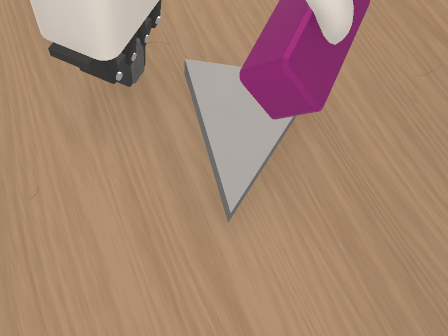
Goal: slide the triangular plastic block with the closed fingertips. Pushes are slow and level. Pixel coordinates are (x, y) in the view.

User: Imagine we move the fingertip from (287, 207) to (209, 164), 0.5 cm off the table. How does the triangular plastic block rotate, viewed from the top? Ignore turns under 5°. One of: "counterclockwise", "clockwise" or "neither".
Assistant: clockwise
